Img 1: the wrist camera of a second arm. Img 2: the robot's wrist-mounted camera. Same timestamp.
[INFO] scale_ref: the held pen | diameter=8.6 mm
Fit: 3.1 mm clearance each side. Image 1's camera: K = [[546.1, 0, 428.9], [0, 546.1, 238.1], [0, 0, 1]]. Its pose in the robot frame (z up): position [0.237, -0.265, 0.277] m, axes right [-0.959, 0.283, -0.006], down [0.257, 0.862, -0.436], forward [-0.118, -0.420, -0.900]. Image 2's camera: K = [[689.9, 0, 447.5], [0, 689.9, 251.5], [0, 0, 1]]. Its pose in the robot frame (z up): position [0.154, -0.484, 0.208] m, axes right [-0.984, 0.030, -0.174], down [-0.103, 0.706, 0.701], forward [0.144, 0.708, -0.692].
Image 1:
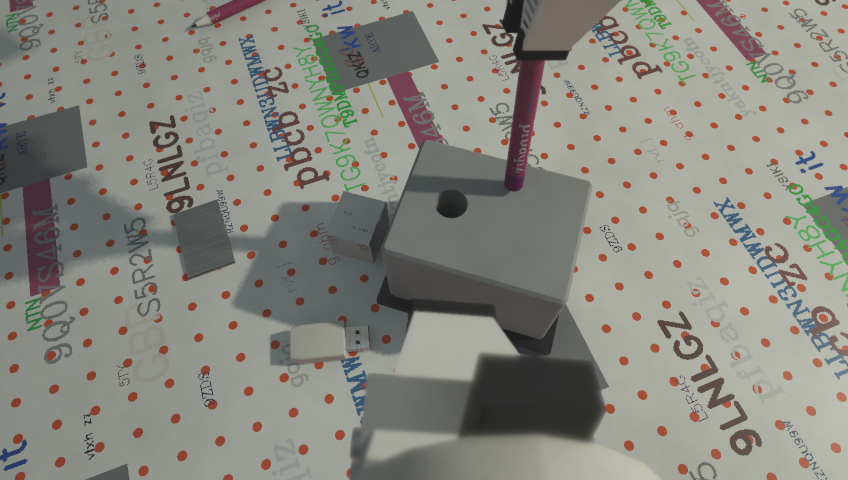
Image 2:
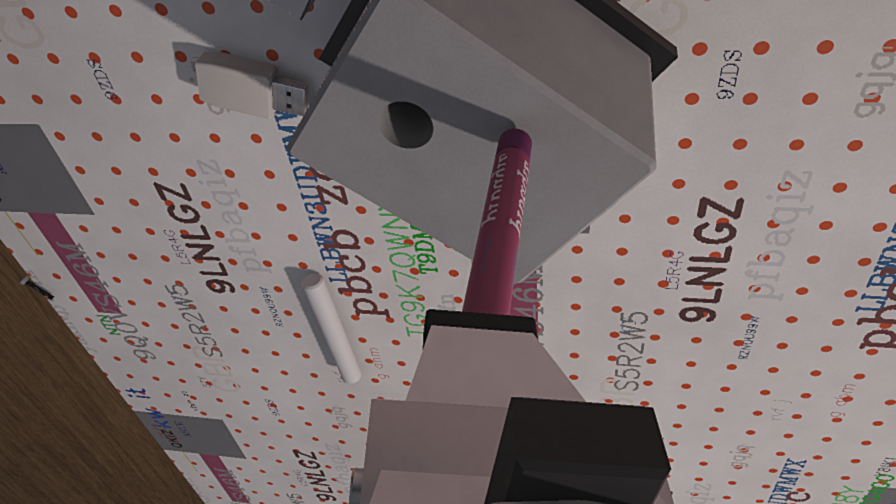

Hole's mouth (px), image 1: [451, 203]
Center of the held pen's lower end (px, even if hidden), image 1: [513, 185]
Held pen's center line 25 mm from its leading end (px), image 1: [519, 147]
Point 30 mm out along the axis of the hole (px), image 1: [453, 167]
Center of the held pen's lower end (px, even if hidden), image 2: [515, 141]
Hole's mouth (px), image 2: [405, 125]
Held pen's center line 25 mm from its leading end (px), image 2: [506, 194]
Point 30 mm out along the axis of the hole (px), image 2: [377, 199]
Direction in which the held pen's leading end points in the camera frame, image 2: [0.16, -0.60, 0.79]
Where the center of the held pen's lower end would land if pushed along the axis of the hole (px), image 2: [516, 135]
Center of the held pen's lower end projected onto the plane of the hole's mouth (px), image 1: [512, 188]
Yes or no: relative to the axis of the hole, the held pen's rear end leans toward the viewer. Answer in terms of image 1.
No
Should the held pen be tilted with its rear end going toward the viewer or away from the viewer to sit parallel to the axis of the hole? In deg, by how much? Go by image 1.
8° toward
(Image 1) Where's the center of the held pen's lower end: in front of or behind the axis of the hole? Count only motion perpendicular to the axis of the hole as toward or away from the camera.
Behind
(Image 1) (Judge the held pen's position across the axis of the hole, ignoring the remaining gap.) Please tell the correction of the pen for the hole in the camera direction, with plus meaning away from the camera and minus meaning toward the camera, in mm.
-12.8 mm
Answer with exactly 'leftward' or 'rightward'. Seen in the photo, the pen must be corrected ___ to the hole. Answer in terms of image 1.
leftward
